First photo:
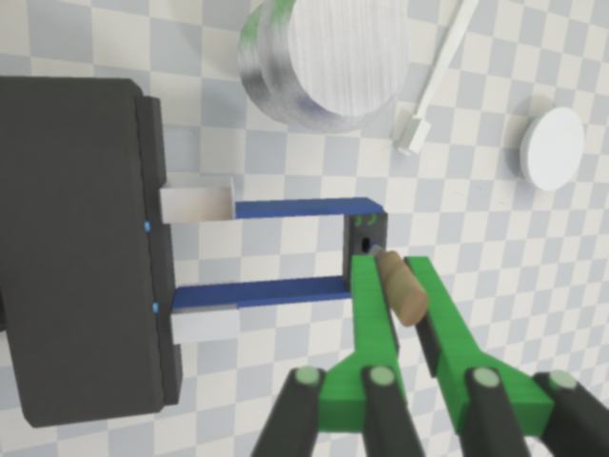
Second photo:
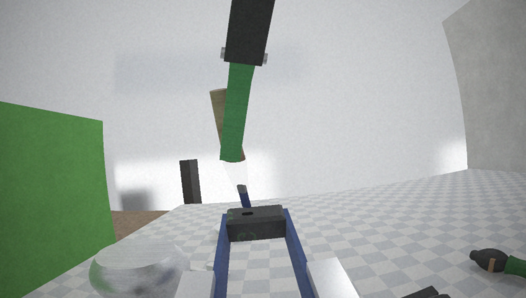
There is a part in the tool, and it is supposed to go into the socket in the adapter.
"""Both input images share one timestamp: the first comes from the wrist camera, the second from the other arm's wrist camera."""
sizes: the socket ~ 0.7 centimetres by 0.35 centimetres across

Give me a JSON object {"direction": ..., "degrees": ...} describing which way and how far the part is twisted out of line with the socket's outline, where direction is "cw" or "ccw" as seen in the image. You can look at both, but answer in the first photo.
{"direction": "cw", "degrees": 27.0}
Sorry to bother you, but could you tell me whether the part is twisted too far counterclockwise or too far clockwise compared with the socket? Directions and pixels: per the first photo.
Clockwise
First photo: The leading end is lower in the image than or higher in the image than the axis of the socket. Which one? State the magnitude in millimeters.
0.0 mm
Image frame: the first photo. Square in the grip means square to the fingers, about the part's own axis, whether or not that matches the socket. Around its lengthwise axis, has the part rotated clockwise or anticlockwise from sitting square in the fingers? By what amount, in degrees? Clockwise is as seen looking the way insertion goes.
clockwise, 27.0°
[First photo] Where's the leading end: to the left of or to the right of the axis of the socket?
right
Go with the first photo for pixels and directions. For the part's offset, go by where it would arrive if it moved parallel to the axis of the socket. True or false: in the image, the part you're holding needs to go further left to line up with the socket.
True
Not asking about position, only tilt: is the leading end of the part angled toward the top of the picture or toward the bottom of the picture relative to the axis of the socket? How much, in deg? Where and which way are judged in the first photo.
down, 6.9°
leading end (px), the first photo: (372, 248)
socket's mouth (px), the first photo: (365, 245)
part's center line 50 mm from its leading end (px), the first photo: (396, 283)
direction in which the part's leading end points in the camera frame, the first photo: [0.03, -0.13, 0.99]
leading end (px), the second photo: (246, 206)
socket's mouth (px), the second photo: (247, 213)
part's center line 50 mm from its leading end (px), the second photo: (227, 130)
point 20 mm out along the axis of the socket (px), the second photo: (244, 184)
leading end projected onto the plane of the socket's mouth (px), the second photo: (247, 212)
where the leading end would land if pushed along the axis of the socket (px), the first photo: (370, 245)
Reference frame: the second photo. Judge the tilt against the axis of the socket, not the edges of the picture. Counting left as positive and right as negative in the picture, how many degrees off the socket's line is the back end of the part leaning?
7.1°
